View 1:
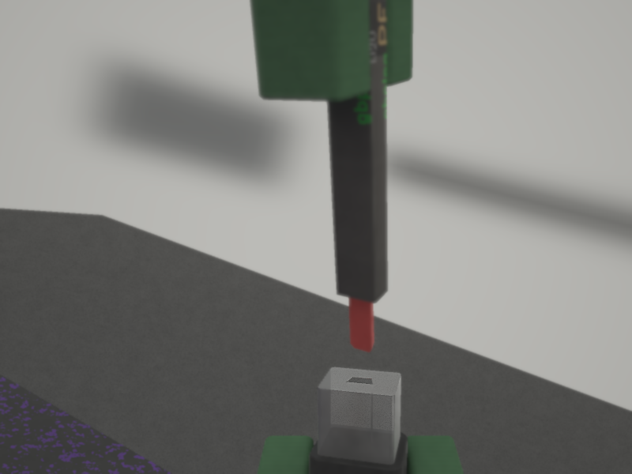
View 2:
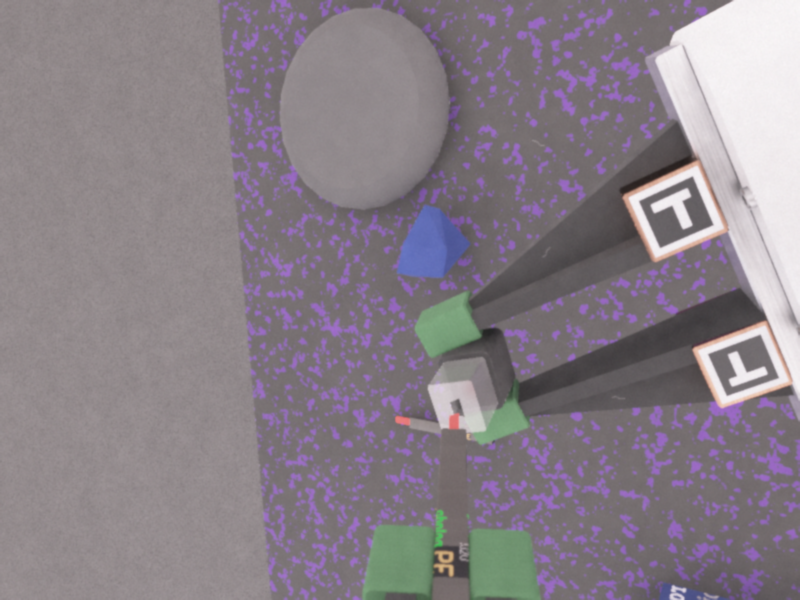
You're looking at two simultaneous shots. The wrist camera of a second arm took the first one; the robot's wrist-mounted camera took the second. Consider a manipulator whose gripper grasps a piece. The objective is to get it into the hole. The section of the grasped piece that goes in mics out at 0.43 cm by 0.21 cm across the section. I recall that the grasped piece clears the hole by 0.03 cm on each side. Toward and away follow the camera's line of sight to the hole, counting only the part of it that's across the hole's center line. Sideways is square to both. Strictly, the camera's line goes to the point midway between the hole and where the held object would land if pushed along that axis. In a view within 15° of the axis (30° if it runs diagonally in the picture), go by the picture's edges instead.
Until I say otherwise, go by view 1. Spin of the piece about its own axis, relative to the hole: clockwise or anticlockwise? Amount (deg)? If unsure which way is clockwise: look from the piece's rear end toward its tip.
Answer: 17.0° clockwise

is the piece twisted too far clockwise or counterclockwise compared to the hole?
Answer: clockwise

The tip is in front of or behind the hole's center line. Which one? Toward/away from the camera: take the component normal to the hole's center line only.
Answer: in front

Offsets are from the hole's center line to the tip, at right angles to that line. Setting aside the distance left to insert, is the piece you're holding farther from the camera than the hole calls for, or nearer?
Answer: Nearer

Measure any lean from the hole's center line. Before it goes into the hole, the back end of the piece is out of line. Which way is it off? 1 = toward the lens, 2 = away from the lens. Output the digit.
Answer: 1

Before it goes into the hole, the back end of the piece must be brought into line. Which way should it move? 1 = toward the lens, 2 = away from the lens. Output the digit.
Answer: 2

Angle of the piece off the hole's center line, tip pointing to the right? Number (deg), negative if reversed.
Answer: 1.9
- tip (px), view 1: (363, 348)
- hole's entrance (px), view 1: (360, 380)
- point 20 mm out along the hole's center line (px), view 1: (362, 273)
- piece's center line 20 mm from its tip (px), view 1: (360, 246)
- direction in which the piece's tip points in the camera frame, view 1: [0.05, 0.92, 0.38]
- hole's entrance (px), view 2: (456, 408)
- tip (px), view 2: (453, 419)
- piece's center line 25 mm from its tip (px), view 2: (452, 479)
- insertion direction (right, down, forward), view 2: [0.34, -0.37, 0.86]
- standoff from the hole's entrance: 6.7 mm
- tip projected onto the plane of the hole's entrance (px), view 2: (461, 405)
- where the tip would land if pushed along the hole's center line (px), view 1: (363, 383)
